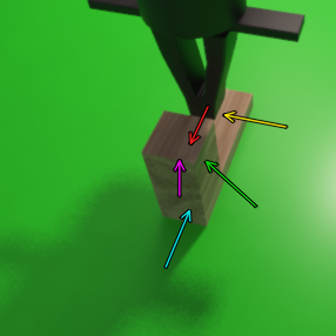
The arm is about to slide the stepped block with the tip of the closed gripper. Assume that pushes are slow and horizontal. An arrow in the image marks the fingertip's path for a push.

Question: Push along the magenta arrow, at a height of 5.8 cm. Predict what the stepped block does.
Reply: It slides along with almost no turn.
